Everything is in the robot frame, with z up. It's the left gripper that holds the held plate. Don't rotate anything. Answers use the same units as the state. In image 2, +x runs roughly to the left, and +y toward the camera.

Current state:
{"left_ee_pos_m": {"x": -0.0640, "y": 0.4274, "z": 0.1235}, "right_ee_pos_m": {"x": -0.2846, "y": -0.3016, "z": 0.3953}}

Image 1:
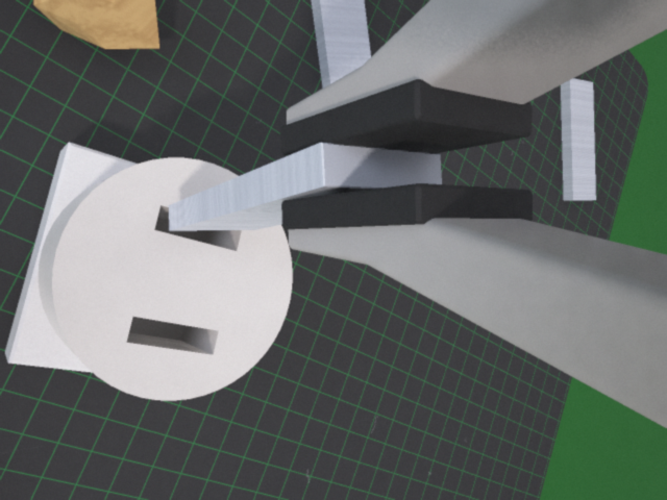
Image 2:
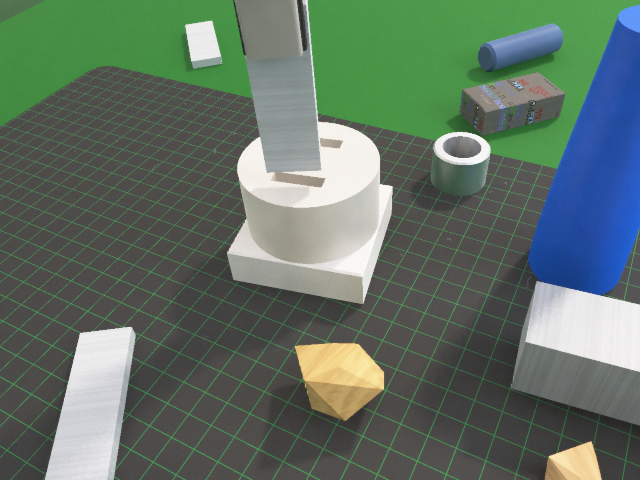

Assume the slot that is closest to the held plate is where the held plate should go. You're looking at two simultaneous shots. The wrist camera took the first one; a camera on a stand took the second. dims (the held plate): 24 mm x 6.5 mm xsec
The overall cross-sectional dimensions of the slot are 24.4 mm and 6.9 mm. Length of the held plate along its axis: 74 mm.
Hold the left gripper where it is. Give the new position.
{"x": -0.0640, "y": 0.4274, "z": 0.1235}
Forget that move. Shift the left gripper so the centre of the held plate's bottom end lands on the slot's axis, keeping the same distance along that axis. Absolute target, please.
{"x": -0.0649, "y": 0.4249, "z": 0.1235}
